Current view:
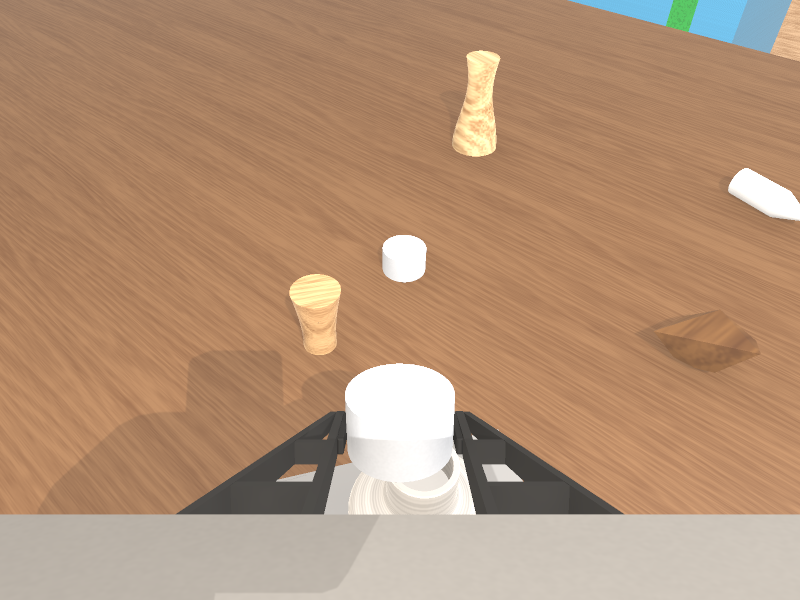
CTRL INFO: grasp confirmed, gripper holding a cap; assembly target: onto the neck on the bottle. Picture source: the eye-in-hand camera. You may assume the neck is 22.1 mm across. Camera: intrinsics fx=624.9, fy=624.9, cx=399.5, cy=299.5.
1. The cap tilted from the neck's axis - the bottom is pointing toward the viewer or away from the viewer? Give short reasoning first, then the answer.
Bottom at [399, 446]
10 mm back along its center line: [399, 415]
If it were straight, that would be at [400, 423]
The difference has a component of 9.0 px away from the viewer
At about 3.23 px/mm, that's 9.0 / 3.23 = 2.8 mm
Its back end leans asin(2.8 / 10) = 16° that way, so its bottom points toward the viewer
=> Toward

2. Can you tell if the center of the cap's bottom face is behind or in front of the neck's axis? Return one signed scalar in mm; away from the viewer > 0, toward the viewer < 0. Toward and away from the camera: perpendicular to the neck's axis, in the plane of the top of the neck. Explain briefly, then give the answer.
Bottom at [399, 446], neck at [423, 463]
Gap along the axis ≈ 22.7 mm
Pushed straight on, it lands at [398, 492]
Its miss has a component of 29.7 px toward the viewer
Scale that way ≈ 3.03 px/mm
Offset = 29.7 / 3.03 = 9.8 mm
=> -9.8

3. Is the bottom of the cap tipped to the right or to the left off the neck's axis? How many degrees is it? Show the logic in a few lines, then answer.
Bottom at [399, 446]
10 mm back along its center line: [399, 415]
If it were straight, that would be at [400, 423]
The difference has a component of 1.4 px to the left
At about 3.95 px/mm, that's 1.4 / 3.95 = 0.4 mm
Its back end leans asin(0.4 / 10) = 2° that way, so its bottom points to the right
=> 2 degrees right
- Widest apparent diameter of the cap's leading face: 105 px
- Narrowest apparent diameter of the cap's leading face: 68 px
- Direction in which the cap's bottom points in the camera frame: [0.00, 0.90, 0.44]
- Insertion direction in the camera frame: [-0.02, 0.74, 0.68]
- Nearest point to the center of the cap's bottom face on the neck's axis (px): [426, 417]
